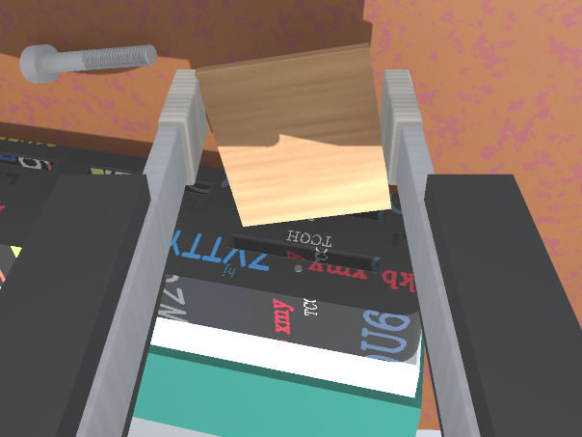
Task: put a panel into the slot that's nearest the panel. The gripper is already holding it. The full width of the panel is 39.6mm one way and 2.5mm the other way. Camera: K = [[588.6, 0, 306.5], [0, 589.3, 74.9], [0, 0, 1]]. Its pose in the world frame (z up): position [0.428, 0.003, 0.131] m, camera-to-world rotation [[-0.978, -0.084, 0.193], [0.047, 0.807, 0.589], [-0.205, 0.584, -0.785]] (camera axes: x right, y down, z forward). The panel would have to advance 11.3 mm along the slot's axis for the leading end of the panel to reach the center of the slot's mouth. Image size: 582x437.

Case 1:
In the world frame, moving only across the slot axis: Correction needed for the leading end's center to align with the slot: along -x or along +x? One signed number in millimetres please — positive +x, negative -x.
3.1
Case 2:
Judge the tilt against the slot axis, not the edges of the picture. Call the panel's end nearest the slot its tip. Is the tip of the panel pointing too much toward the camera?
Yes
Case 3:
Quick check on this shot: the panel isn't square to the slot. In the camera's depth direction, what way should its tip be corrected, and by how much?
Away from the camera, 5°
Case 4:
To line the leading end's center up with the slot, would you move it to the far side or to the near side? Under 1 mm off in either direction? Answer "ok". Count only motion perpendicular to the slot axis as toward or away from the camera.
near side
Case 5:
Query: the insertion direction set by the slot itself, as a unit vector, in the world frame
[0.03, 1.00, 0.00]
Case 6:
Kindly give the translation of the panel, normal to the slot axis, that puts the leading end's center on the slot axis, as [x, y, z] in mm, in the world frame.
[3.1, -0.1, 4.2]
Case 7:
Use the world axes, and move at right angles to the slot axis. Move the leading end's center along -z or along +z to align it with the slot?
+z
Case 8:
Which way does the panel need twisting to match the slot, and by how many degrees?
Clockwise, 12°
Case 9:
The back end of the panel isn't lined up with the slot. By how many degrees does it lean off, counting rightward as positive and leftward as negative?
-9°
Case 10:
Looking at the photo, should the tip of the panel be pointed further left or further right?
It should be pointed further left.
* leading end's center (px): (316, 214)
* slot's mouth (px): (302, 252)
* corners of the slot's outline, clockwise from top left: (232, 235), (377, 259), (376, 270), (228, 246)
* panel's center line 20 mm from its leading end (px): (303, 156)
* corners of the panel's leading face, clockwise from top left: (244, 220), (390, 202), (391, 209), (243, 227)
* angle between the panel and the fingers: 91°
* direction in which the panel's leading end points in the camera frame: [0.17, 0.84, 0.51]
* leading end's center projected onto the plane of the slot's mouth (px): (316, 242)
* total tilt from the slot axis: 10°
